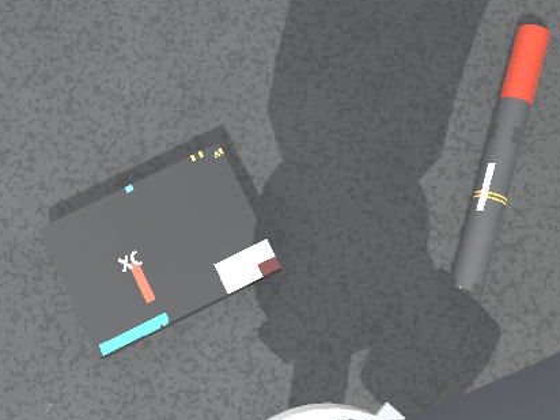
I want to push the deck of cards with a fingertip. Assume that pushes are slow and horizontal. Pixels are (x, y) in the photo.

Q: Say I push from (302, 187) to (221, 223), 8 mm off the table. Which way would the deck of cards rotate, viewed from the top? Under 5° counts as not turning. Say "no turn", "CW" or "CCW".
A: no turn
